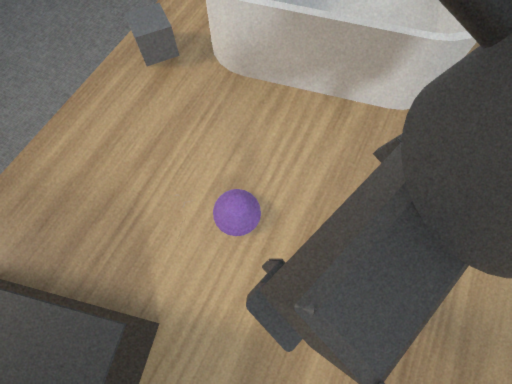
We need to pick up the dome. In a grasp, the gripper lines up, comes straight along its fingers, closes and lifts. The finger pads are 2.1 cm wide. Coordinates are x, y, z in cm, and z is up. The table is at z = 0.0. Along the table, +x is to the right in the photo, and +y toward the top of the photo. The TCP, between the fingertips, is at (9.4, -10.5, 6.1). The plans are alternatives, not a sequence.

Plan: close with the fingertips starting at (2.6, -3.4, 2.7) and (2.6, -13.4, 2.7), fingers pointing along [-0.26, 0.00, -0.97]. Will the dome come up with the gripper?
No.

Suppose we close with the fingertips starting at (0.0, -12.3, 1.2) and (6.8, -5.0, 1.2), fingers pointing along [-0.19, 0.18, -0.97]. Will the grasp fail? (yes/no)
yes
